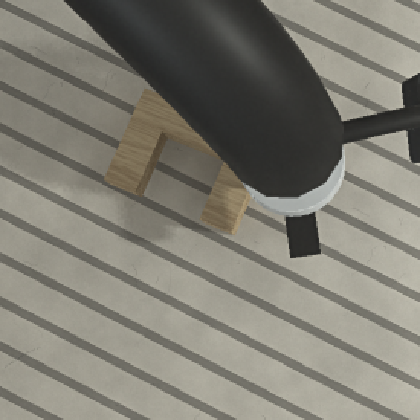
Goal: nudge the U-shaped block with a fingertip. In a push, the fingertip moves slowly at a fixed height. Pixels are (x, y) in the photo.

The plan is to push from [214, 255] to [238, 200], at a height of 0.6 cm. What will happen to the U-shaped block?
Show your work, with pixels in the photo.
In the photo, it goes mostly up.
The center of mass is at [193, 154].
The push's line passes right of the center of mass.
Pushing up, right of the center of mass, turns it counterclockwise.
Answer: It slides, and turns counterclockwise by about 25° (seen from above).
